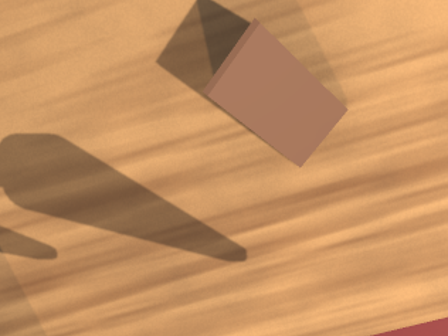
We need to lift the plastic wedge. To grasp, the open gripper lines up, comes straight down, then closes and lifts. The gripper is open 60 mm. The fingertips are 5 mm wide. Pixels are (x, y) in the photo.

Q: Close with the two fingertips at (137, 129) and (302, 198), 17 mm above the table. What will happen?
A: The fingers miss it, and close on air.
